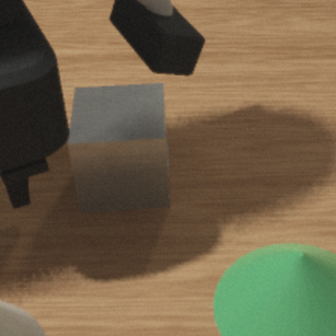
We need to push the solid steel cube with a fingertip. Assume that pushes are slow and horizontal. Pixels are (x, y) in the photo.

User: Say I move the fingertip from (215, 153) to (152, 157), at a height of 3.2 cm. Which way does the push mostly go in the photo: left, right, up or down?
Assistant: left

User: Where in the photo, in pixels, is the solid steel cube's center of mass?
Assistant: (122, 146)

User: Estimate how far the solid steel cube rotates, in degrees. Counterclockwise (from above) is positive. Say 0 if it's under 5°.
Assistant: -15
